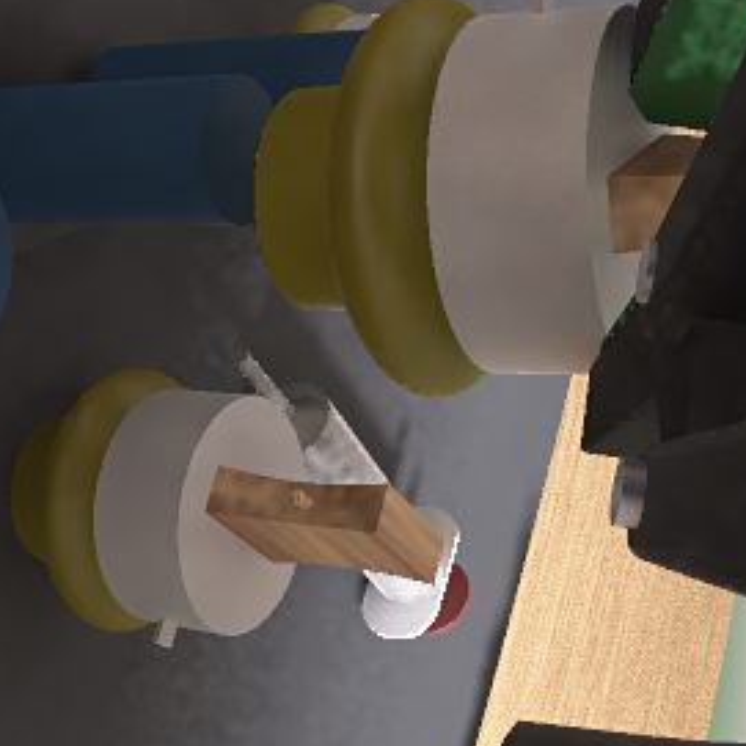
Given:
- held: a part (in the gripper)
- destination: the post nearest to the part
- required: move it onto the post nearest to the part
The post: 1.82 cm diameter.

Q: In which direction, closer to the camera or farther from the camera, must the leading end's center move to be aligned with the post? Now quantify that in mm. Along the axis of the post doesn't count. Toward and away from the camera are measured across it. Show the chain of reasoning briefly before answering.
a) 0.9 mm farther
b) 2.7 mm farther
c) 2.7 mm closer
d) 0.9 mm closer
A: Leading end at [308, 198], post at [241, 149]
Gap along the axis ≈ 7.5 mm
Pushed straight on, it lands at [254, 199]
Its miss has a component of 12.1 px farther from the camera
Scale that way ≈ 4.4 px/mm
Offset = 12.1 / 4.4 = 2.7 mm
Answer: c
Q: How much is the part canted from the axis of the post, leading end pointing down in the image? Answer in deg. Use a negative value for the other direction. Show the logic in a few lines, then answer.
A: Leading end at [308, 198]
30 mm back along its center line: [548, 192]
If it were straight, that would be at [547, 199]
The difference has a component of 7.0 px up in the image
At about 9.11 px/mm, that's 7.0 / 9.11 = 0.8 mm
Its tail end leans asin(0.8 / 30) = 2° that way, so its leading end points down in the image
Answer: 2
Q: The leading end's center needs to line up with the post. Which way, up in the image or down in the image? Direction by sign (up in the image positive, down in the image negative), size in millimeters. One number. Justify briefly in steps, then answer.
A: Leading end at [308, 198], post at [241, 149]
Gap along the axis ≈ 7.5 mm
Pushed straight on, it lands at [254, 199]
Its miss has a component of 49.6 px down in the image
Scale that way ≈ 8.3 px/mm
Offset = 49.6 / 8.3 = 6.0 mm
Answer: 6.0
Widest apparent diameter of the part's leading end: 221 px
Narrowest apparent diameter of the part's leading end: 105 px
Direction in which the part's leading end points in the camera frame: [-0.90, 0.01, 0.43]
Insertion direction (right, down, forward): [-0.90, -0.02, 0.44]
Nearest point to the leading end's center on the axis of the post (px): [296, 148]
